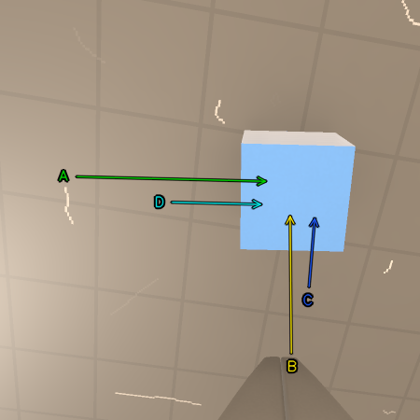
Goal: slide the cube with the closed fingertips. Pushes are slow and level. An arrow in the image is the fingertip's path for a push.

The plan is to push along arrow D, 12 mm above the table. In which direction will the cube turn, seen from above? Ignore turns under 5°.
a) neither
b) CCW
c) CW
b
